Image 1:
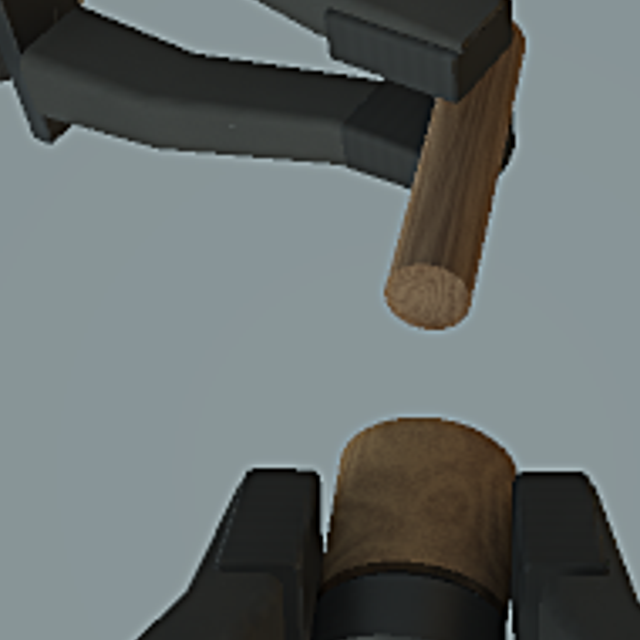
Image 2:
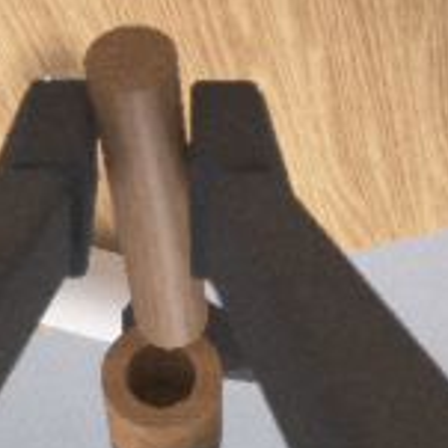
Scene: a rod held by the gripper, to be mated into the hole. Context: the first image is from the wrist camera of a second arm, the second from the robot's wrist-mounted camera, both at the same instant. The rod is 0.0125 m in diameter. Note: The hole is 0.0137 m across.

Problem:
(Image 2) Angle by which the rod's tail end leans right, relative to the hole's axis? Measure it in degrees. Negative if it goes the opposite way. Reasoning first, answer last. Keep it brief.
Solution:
Tip at [171, 316]
50 mm back along its center line: [141, 129]
If it were straight, that would be at [161, 146]
The difference has a component of 18.2 px left
At about 7.1 px/mm, that's 18.2 / 7.1 = 2.6 mm
Its tail end leans asin(2.6 / 50) = 3° that way, so its tip points right
Answer: -3

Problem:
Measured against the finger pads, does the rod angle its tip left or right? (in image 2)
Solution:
Right

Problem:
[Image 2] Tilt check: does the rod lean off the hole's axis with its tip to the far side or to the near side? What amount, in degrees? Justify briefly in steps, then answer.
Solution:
Tip at [171, 316]
50 mm back along its center line: [141, 129]
If it were straight, that would be at [161, 146]
The difference has a component of 19.1 px to the far side
At about 5.73 px/mm, that's 19.1 / 5.73 = 3.3 mm
Its tail end leans asin(3.3 / 50) = 4° that way, so its tip points to the near side
Answer: Near side, 4 degrees

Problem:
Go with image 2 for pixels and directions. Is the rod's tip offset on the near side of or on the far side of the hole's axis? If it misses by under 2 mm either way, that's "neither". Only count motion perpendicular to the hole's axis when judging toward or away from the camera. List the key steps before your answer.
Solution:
Image 2: tip at [171, 316], hole at [161, 373]
Image 1: tip at [427, 298], hole at [429, 471]
Let g be the gap along the axis, d the offset away from image 2's camera, and s the offset to the right in image 2
s ≈ 2.7 mm
In image 2 it looks 9.5 mm out along the axis: 0.43 g + 0.9 d - 0.01 s = 9.5
In image 1 it looks 24.6 mm out along the axis: 0.8 g + 0.03 d + 0.6 s = 24.6
Solving: g = 28.8 mm, d = -3.2 mm
Answer: Near side
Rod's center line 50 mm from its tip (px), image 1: [477, 93]
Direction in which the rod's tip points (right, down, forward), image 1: [-0.18, 0.76, -0.63]
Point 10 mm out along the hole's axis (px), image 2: [159, 349]
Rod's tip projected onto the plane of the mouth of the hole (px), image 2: [175, 387]
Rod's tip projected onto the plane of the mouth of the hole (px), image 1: [405, 457]
